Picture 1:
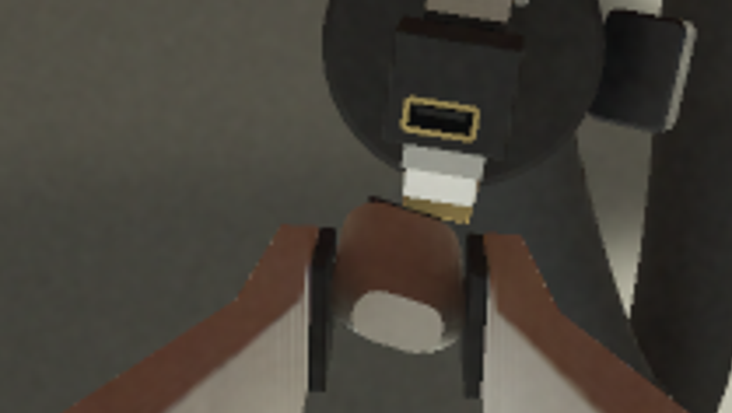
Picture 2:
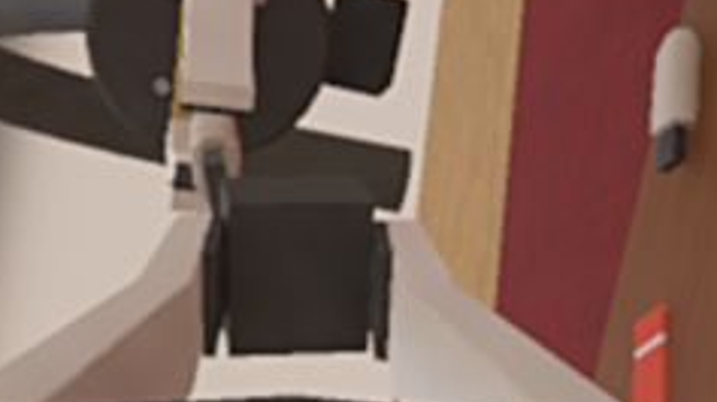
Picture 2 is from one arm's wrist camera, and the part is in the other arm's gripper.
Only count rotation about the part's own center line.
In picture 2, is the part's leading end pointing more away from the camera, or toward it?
toward

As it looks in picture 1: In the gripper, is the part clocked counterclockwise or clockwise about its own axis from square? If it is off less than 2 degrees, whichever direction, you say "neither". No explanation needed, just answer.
clockwise

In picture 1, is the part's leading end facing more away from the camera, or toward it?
away
